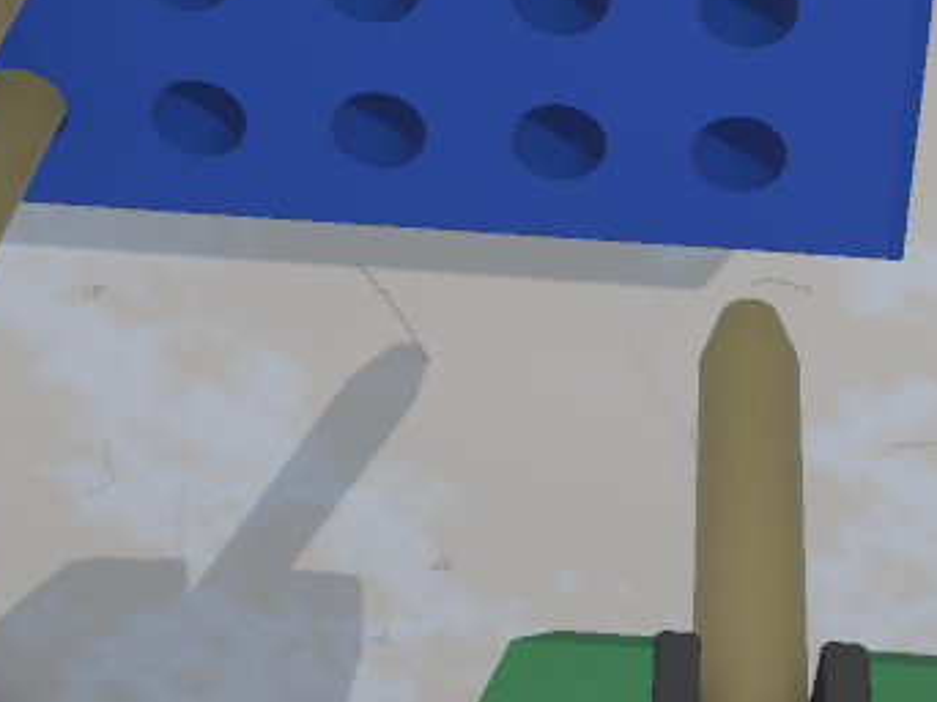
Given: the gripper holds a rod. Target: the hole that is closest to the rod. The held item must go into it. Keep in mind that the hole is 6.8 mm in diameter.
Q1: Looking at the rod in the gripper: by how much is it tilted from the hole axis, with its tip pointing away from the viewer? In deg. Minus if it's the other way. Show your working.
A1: If it were straight, the rod would be seen about 44° from end-on
It's seen about 47° from end-on
Its back end leans 47 - 44 = 3° away from the viewer, so its tip points toward the viewer
So: -3

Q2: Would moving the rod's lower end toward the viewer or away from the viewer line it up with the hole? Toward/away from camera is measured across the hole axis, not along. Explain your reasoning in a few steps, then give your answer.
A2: Tip at (749, 319), hole at (738, 154)
Gap along the axis ≈ 19.6 mm
Pushed straight in, it lands at (760, 119)
Its miss has a component of 36.6 px toward the viewer
Scale that way ≈ 11.2 px/mm
Offset = 36.6 / 11.2 = 3.3 mm
So: Away

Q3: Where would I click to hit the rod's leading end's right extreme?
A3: (778, 320)

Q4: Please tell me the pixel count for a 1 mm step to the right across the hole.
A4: 14.2

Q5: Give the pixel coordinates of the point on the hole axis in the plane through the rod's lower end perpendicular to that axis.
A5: (725, 356)

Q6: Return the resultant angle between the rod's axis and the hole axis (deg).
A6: 4 degrees
